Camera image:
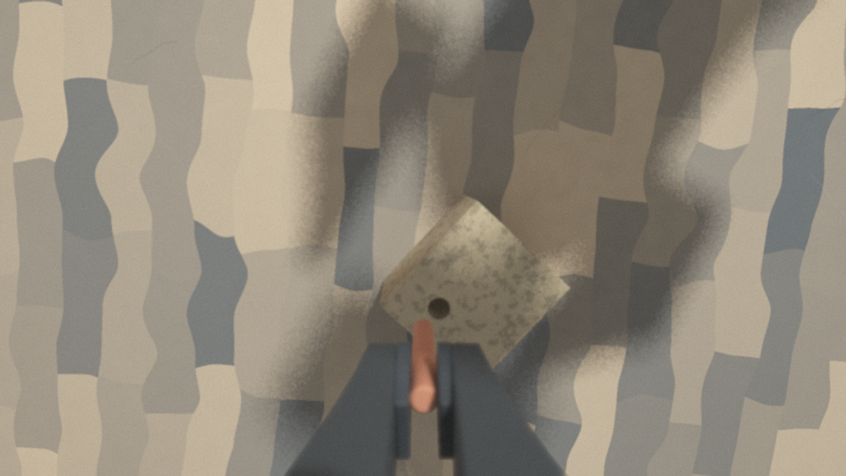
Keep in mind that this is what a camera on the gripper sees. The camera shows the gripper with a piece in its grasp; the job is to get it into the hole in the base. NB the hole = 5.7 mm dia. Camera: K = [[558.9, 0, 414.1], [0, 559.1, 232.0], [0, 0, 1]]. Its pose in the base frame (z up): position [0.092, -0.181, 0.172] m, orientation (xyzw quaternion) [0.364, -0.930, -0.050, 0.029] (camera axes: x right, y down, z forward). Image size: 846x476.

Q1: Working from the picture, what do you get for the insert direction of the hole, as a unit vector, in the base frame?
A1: [0.00, 0.00, -1.00]
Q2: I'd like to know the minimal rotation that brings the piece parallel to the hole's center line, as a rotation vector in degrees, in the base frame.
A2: [1, -1, 0]
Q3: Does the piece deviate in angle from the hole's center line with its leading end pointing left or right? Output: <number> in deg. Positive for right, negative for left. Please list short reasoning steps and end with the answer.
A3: Leading end at (423, 328)
30 mm back along its center line: (423, 374)
If it were straight, that would be at (428, 373)
The difference has a component of 4.9 px left
At about 5.35 px/mm, that's 4.9 / 5.35 = 0.9 mm
Its tail end leans asin(0.9 / 30) = 2° that way, so its leading end points right
So: 2
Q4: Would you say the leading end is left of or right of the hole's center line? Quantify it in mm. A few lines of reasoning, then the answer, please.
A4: Leading end at (423, 328), hole at (439, 308)
Gap along the axis ≈ 6.6 mm
Pushed straight in, it lands at (422, 320)
Its miss has a component of 18.3 px left
Scale that way ≈ 3.97 px/mm
Offset = 18.3 / 3.97 = 4.6 mm
So: left, 4.6 mm
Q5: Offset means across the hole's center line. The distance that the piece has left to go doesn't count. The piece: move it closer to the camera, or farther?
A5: Closer
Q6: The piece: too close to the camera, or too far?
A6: Too far
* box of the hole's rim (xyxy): [427, 297, 450, 319]
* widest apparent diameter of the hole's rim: 23 px
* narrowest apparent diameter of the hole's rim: 22 px
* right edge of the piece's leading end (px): (431, 327)
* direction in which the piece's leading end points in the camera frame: [0.01, -0.12, 0.99]
